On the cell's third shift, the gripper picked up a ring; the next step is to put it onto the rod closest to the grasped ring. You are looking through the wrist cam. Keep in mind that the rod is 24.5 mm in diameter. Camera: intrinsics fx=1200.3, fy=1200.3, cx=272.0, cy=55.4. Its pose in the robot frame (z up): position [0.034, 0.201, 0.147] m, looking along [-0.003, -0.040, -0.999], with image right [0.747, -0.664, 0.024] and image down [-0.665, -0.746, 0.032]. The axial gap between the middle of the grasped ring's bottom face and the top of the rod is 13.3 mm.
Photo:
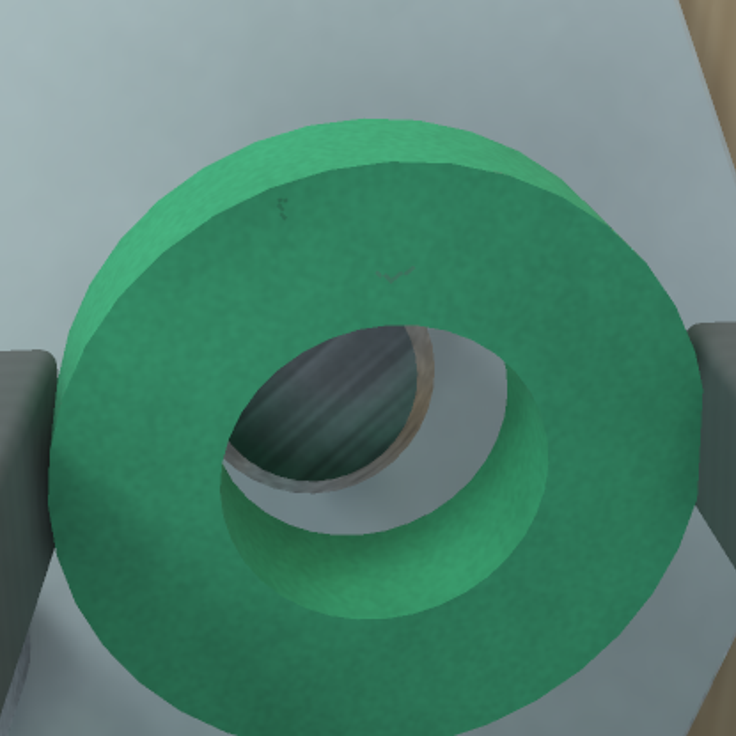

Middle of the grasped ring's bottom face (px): (361, 404)
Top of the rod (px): (312, 377)
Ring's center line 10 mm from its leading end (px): (385, 472)
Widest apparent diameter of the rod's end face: 210 px
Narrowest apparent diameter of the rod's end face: 207 px
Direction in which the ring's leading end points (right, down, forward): [-0.12, -0.25, 0.96]
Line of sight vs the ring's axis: 33°
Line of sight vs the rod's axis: 17°
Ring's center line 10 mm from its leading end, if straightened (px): (373, 445)
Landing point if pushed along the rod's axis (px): (347, 360)
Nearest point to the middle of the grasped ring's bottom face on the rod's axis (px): (321, 423)

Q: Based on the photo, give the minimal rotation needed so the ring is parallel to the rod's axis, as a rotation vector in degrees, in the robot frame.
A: [-13, 5, 0]

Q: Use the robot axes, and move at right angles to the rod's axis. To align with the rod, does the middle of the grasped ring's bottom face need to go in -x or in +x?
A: -x

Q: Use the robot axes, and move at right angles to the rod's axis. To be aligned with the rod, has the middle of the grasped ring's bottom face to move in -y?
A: No

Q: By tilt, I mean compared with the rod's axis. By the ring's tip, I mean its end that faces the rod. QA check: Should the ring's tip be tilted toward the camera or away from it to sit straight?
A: The tip should be tilted 14° away from the camera.

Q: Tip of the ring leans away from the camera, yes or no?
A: No

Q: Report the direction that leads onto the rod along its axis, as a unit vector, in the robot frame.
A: [0.00, 0.00, -1.00]

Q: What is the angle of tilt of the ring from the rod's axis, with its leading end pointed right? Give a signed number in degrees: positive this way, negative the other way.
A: -2

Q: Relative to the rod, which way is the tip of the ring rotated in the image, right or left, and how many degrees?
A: Left, 2 degrees

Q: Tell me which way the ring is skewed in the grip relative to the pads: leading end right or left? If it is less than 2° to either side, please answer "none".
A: Left

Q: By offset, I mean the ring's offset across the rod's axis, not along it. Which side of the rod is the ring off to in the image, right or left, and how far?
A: Right, 3.7 mm

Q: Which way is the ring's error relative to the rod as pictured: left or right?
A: Right

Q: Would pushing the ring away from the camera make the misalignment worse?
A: No

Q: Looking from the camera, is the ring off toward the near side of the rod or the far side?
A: Near side
